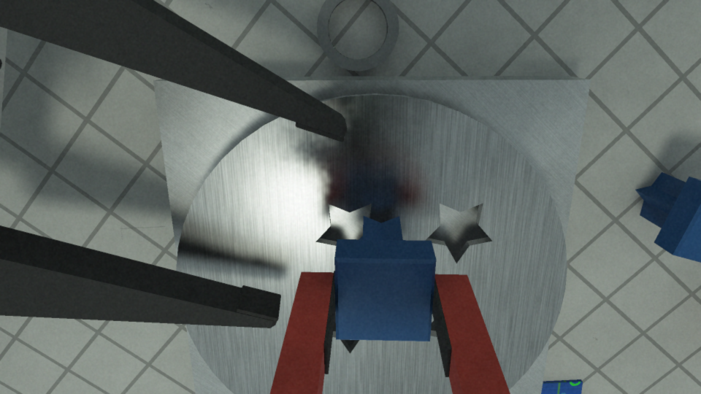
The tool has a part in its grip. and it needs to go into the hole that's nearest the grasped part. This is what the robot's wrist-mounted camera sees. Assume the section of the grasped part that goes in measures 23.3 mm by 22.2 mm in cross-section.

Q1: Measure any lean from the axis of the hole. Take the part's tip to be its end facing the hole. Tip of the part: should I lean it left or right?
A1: Left.
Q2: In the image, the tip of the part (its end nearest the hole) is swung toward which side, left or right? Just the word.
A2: right
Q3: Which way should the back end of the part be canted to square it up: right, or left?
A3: It should be canted right.
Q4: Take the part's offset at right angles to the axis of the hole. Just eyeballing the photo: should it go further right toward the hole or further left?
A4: It should go further left.
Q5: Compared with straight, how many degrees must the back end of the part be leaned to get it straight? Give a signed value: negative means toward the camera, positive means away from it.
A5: -3°
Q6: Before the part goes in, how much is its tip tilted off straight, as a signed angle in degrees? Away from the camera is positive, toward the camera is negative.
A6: -3°
